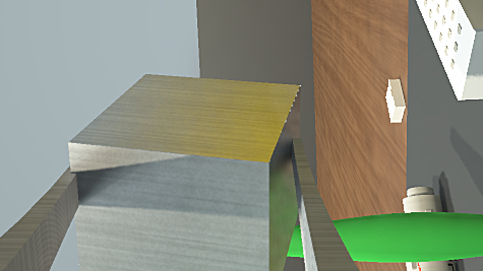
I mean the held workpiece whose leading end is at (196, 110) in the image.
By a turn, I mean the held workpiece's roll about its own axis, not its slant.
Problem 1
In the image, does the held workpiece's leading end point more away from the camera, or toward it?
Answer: toward
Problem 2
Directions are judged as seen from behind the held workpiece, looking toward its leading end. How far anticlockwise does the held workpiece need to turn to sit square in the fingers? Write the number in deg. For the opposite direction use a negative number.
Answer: -13
